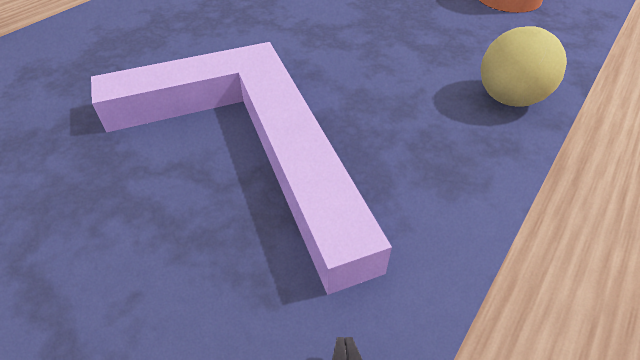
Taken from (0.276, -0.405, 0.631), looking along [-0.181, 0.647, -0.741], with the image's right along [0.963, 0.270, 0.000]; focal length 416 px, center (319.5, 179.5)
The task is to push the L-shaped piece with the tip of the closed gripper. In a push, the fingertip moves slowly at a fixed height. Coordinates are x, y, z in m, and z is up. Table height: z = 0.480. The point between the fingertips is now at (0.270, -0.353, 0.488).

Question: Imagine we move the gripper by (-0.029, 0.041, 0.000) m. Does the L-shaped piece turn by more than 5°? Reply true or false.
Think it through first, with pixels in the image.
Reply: The push goes from (344, 349) to (298, 234).
In the image, it goes mostly up.
The center of mass is at (248, 122).
The push's line passes through the center of mass.
Pushing up, through the center of mass, slides it with almost no turn.
Answer: false

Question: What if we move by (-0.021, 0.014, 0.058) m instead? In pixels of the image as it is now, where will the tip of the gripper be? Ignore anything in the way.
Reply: (290, 195)

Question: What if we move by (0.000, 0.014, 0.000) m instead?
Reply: (353, 310)
